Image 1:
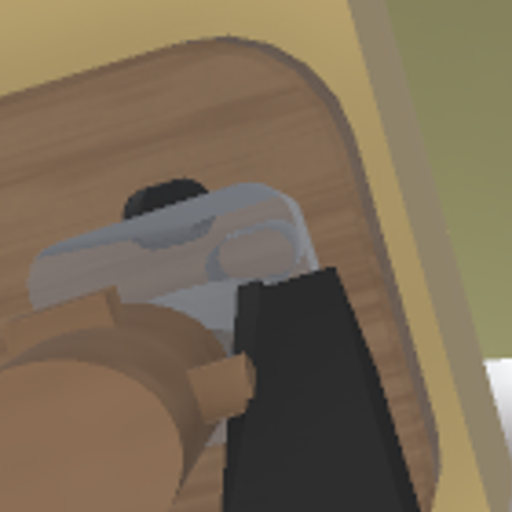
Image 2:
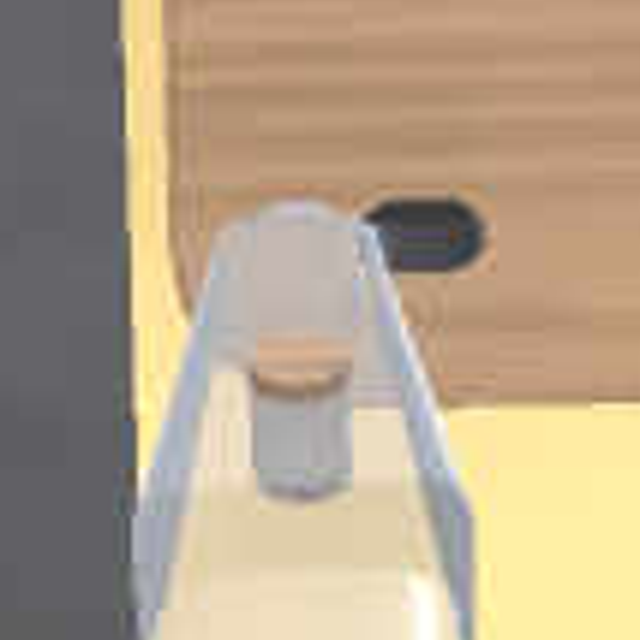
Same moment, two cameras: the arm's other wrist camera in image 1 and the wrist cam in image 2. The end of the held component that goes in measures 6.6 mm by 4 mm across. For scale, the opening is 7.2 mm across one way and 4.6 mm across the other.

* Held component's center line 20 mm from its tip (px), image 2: [301, 416]

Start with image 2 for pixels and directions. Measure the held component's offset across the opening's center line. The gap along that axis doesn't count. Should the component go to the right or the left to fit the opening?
It should go to the right.

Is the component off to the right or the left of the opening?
It's off to the left.

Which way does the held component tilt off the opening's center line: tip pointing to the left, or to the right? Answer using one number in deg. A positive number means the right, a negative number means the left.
2

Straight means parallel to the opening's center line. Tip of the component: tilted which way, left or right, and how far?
2° to the right
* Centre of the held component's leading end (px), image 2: [295, 224]
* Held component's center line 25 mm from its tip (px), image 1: [214, 298]
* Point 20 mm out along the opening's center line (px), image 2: [452, 414]

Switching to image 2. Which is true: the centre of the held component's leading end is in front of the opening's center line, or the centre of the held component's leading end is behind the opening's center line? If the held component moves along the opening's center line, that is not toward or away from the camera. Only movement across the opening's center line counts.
In front
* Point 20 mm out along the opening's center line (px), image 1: [109, 254]
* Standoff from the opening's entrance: 5.5 mm
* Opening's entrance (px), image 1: [168, 214]
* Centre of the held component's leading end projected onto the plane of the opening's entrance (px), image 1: [275, 236]

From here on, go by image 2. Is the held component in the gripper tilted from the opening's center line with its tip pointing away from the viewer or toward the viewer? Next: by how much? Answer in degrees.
1° toward
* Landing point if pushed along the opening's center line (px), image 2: [291, 180]
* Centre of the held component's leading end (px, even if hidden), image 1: [264, 247]
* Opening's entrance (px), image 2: [421, 236]

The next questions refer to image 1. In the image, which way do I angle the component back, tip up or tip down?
Tip up
